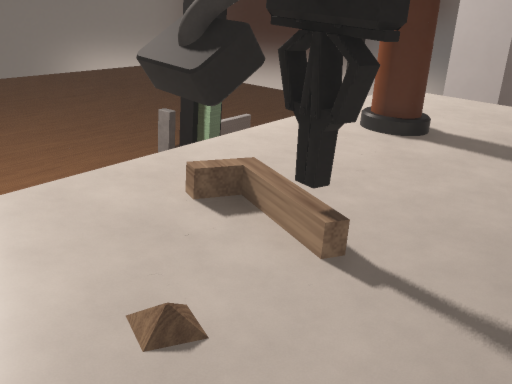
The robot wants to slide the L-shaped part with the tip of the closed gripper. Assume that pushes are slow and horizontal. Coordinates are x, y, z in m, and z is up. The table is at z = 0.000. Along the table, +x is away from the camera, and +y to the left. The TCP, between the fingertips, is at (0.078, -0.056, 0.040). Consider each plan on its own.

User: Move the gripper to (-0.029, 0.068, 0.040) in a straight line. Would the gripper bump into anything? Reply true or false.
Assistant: false

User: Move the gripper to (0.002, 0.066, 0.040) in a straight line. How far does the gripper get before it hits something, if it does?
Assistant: All the way

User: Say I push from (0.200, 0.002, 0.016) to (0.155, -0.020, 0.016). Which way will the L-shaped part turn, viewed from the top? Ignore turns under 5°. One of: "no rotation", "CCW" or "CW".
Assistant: no rotation

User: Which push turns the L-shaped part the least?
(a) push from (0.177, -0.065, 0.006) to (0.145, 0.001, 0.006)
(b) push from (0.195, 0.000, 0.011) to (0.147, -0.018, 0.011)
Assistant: (b)

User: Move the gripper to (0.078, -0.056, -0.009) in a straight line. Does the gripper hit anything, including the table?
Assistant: Yes
